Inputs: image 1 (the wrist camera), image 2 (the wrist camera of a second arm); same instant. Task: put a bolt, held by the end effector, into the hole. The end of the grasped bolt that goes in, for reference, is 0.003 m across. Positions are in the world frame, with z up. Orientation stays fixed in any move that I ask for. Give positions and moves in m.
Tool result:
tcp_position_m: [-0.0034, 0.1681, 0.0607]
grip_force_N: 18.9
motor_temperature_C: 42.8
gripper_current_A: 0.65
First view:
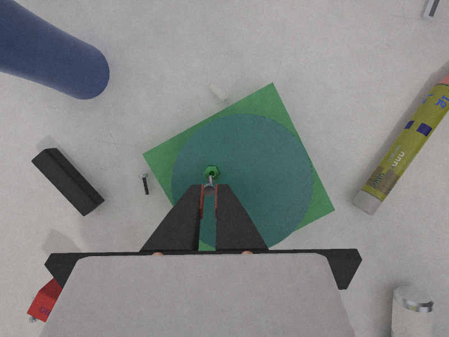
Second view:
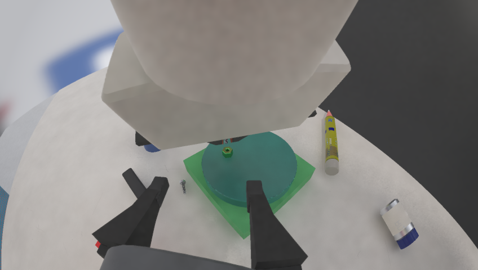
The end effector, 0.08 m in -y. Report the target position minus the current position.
[0.0000, -0.0800, 0.0000]
